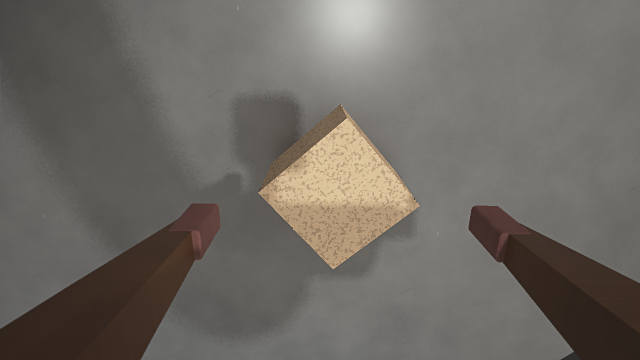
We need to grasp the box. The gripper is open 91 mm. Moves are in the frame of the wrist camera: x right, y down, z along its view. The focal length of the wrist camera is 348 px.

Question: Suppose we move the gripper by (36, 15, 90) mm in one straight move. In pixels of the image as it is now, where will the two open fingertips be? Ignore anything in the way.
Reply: (319, 225) and (465, 226)

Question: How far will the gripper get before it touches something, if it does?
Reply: About 80 mm

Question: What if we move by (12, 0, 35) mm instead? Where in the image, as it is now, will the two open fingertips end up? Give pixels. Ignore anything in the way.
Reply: (267, 208) and (462, 209)

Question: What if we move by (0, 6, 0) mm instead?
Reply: (220, 232) and (469, 234)

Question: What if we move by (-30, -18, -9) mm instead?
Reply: (121, 166) and (391, 169)
